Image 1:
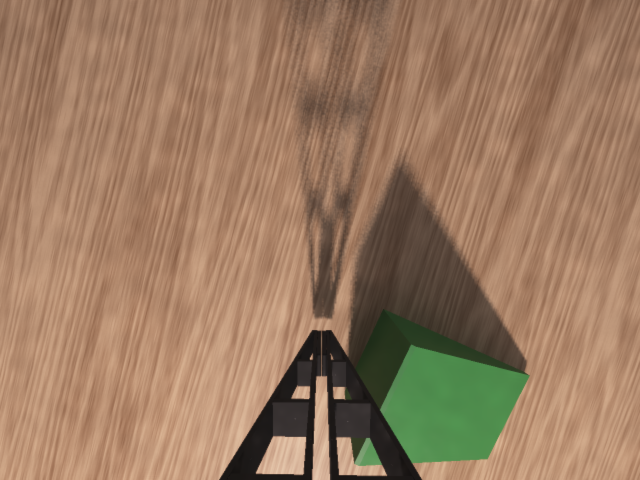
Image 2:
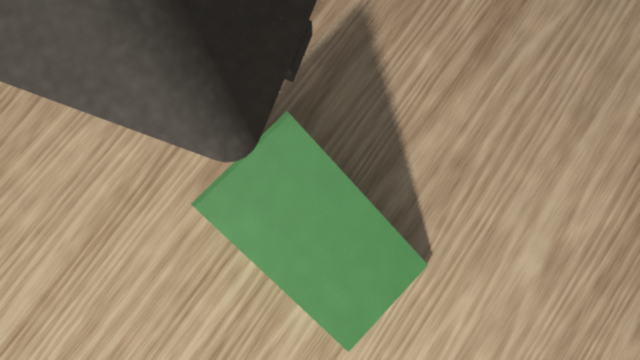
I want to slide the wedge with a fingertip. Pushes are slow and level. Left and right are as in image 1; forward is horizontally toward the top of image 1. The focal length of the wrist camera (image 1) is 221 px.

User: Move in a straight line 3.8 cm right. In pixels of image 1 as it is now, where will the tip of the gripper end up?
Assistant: (397, 340)

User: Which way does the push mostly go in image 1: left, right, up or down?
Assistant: right

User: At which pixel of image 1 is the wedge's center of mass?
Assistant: (424, 390)

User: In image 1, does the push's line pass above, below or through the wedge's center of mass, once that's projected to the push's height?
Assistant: Above it

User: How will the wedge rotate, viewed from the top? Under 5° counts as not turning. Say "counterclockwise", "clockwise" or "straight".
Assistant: clockwise
